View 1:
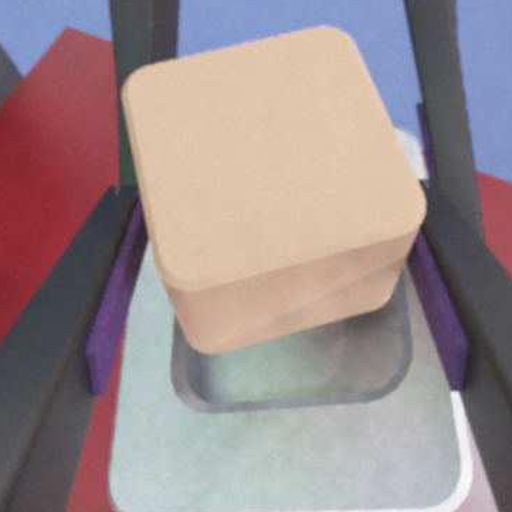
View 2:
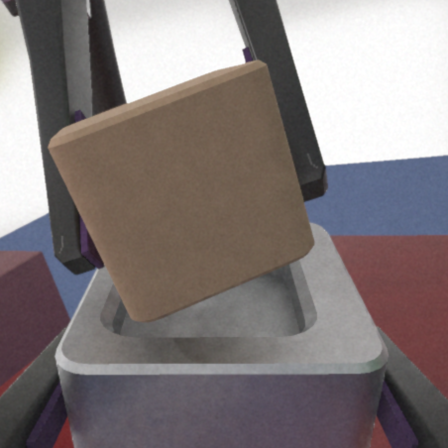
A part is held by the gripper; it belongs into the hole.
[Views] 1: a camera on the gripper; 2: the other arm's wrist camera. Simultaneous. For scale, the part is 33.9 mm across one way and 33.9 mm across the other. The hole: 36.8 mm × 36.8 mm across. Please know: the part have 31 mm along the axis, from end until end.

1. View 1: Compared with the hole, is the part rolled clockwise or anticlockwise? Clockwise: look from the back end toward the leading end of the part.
Anticlockwise
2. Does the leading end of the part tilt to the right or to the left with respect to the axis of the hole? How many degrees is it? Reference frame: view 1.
Left, 18°
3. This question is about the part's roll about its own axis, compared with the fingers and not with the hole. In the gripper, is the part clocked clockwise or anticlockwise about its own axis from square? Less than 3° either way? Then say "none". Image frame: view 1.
Anticlockwise
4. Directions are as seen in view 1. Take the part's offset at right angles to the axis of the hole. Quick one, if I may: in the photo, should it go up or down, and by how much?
Down, 5.4 mm
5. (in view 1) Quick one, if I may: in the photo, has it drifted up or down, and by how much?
Up, 5.4 mm
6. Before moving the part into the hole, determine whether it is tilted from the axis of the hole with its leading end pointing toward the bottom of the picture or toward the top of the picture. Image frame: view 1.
Up
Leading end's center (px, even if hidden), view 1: [267, 233]
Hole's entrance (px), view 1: [283, 281]
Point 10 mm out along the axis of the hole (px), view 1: [263, 258]
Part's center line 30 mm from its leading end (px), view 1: [264, 142]
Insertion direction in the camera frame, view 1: [0.36, 0.56, 0.75]
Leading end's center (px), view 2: [209, 259]
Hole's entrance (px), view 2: [210, 281]
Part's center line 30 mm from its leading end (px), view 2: [150, 103]
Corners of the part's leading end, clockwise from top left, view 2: [127, 264], [258, 210], [318, 251], [138, 328]
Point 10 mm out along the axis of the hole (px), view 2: [209, 237]
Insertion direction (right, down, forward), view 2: [0.00, 0.88, 0.47]
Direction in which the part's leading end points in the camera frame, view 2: [0.32, 0.85, 0.41]
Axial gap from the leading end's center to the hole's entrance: 0.0078 m
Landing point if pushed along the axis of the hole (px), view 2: [209, 293]
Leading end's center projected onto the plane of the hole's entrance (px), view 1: [282, 252]
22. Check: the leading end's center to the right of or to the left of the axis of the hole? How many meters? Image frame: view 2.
Left, 0.0001 m
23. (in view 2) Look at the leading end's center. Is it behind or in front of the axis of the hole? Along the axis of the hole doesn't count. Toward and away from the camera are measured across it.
In front
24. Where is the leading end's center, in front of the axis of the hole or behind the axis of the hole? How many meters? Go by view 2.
In front, 0.0054 m
